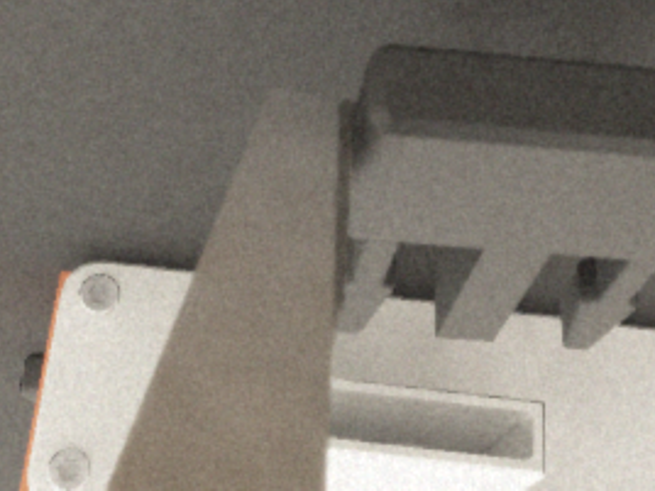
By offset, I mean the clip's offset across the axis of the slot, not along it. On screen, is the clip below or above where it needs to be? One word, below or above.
above
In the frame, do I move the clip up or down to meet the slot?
down
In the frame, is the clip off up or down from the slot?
up
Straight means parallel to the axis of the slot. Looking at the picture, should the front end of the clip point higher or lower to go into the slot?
higher
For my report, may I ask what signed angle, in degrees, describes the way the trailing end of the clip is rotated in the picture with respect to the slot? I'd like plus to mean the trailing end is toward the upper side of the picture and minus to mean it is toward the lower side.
+5°
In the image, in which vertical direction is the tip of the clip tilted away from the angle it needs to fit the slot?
Down
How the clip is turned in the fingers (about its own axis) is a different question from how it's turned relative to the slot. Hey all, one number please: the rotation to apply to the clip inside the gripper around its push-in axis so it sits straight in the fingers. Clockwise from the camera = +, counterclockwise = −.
7°
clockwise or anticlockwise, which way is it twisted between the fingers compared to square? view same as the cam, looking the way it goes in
anticlockwise
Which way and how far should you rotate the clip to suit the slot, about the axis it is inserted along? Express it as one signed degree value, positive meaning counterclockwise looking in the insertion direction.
-2°
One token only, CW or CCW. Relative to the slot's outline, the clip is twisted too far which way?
CCW
